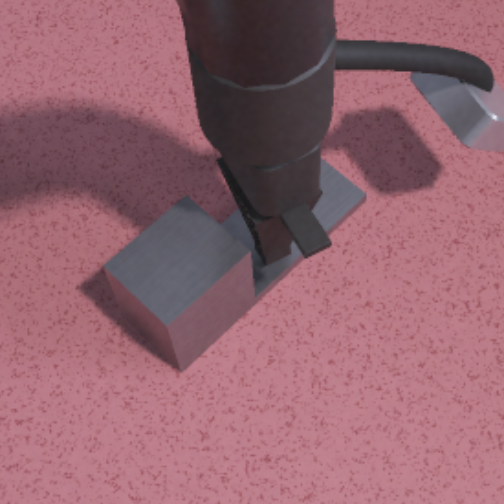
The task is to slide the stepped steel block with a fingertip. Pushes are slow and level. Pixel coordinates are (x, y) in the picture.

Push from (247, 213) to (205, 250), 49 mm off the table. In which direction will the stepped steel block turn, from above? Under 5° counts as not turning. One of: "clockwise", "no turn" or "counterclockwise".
no turn
